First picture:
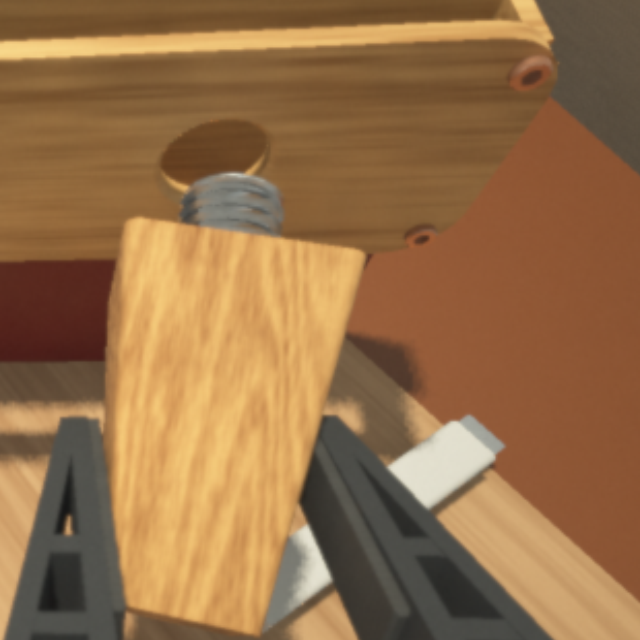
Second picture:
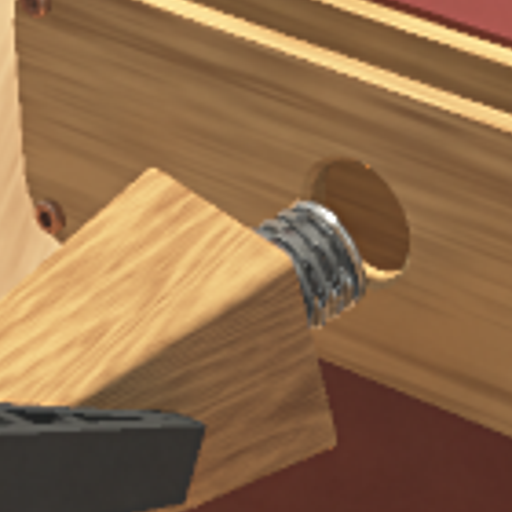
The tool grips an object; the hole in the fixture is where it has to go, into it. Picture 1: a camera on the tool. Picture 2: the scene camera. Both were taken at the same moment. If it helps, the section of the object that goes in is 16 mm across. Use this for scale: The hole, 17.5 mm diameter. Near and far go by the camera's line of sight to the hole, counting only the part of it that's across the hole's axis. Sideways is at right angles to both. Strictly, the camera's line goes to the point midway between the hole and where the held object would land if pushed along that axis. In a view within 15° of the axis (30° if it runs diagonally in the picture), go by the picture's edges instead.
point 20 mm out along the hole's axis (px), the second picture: (254, 281)
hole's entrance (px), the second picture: (355, 223)
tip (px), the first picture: (232, 199)
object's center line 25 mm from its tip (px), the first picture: (211, 343)

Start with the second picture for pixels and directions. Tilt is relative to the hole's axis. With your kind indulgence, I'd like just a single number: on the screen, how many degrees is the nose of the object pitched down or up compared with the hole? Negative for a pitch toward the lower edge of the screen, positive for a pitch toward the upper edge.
+2°

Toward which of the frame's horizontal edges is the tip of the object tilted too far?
Toward the top edge
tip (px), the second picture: (331, 249)

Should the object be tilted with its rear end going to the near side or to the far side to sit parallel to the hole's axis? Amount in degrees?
17° to the near side

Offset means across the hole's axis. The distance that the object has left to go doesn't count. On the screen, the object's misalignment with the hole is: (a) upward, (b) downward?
(b) downward
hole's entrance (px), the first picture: (214, 166)
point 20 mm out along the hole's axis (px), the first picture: (231, 262)
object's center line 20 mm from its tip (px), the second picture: (211, 325)

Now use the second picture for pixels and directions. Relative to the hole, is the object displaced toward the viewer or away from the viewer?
Toward the viewer

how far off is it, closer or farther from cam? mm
closer, 1.3 mm
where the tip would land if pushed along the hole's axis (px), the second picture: (366, 229)
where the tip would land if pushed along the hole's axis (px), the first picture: (226, 167)

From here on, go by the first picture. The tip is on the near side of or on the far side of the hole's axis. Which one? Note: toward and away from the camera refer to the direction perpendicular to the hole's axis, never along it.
far side

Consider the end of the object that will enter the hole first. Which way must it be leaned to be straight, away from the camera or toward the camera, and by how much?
Away from the camera, 8°

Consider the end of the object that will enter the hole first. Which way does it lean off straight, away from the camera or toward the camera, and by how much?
Toward the camera, 8°
